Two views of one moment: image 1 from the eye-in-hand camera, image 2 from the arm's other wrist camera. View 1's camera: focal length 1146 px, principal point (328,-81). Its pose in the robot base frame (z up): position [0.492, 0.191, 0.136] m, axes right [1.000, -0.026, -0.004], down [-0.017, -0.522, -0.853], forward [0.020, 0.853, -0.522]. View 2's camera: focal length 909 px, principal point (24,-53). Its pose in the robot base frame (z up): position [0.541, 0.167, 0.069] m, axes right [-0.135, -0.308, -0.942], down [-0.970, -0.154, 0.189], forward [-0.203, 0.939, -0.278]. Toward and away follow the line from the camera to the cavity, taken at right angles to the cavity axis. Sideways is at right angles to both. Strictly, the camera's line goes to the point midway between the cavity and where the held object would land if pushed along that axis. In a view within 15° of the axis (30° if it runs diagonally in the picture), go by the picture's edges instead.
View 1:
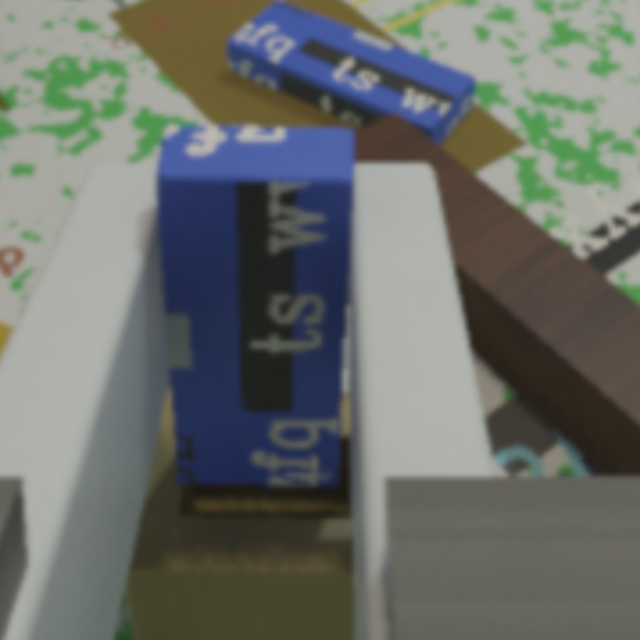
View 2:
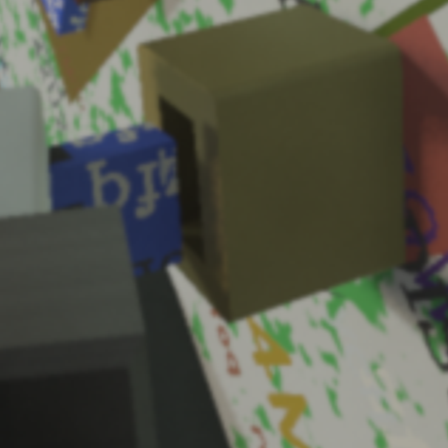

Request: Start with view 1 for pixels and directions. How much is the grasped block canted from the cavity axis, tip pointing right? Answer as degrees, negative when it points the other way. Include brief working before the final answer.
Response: Tip at (259,456)
30 mm back along its center line: (257,260)
If it were straight, that would be at (247,255)
The difference has a component of 10.0 px right
At about 11.15 px/mm, that's 10.0 / 11.15 = 0.9 mm
Its rear end leans asin(0.9 / 30) = 2° that way, so its tip points left
=> -2

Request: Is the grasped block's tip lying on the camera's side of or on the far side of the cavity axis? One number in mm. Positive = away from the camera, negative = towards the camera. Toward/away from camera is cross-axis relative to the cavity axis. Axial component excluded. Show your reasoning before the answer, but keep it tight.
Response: View 1: tip at (259,456), cavity at (276,474)
View 2: tip at (167,190), cavity at (181,177)
Let g be the gap along the axis, d the offset away from view 1's camera, and s the offset to the right in view 1
s ≈ -1.7 mm
In view 1 it looks 1.8 mm out along the axis: 0.54 g + 0.84 d + 0.01 s = 1.8
In view 2 it looks 2.1 mm out along the axis: 0.93 g + 0.34 d - 0.16 s = 2.1
Solving: g = 1.5 mm, d = 1.2 mm
=> 1.2

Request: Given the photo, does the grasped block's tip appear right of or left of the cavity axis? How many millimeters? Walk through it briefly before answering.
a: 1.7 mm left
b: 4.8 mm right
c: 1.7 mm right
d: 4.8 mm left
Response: Tip at (259,456), cavity at (276,474)
Gap along the axis ≈ 1.6 mm
Pushed straight in, it lands at (259,465)
Its miss has a component of 16.2 px left
Scale that way ≈ 9.63 px/mm
Offset = 16.2 / 9.63 = 1.7 mm
=> a
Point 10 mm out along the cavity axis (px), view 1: (273,414)
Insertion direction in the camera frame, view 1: [0.00, 0.85, 0.52]
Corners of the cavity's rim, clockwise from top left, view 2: (157,93), (194,121), (205,265), (169,227)
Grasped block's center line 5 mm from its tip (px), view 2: (131,200)
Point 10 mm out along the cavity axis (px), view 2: (106,199)
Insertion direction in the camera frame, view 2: [0.94, -0.19, 0.28]
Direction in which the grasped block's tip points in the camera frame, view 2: [0.94, -0.16, 0.30]
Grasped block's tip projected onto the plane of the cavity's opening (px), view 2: (178,187)

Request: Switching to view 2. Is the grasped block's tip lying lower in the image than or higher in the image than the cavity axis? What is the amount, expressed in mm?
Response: Lower, 1.0 mm

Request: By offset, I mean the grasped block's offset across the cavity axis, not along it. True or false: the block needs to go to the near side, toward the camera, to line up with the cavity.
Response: True
